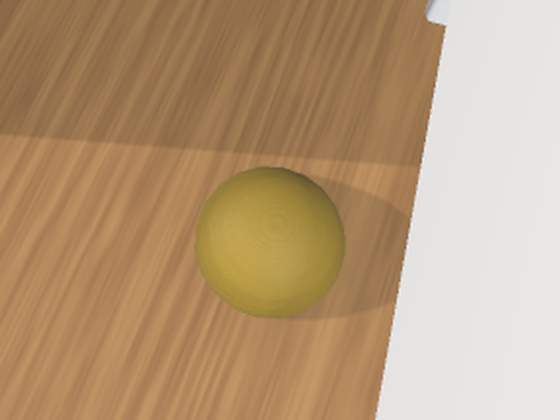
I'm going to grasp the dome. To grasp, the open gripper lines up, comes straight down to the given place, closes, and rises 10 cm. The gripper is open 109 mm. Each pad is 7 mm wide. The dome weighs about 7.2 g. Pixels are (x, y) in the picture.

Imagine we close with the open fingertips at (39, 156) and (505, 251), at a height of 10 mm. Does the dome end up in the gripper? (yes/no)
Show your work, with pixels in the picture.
Way in: clear.
The fingers overlap it by 8 mm from their tips.
They meet a corner or a slope.
That's too steep for friction to hold.
Answer: no
